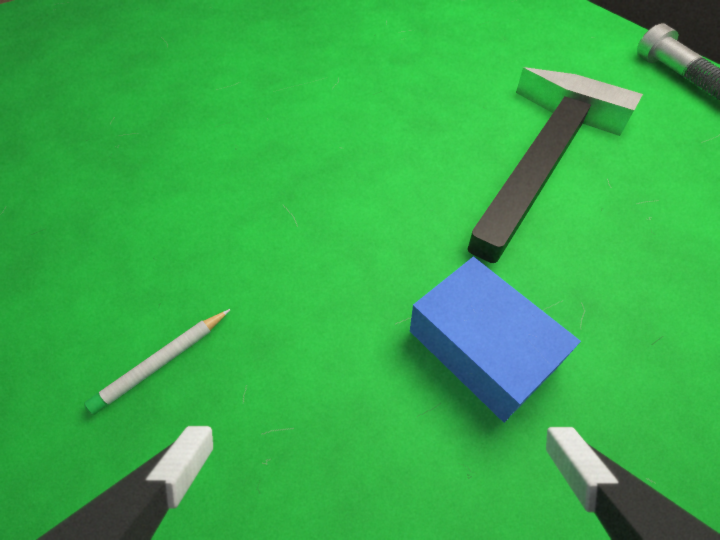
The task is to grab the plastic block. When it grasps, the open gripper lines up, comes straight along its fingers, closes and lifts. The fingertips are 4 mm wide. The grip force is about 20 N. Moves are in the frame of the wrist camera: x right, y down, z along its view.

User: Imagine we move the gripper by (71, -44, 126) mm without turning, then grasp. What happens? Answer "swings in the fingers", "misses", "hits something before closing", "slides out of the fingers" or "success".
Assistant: misses
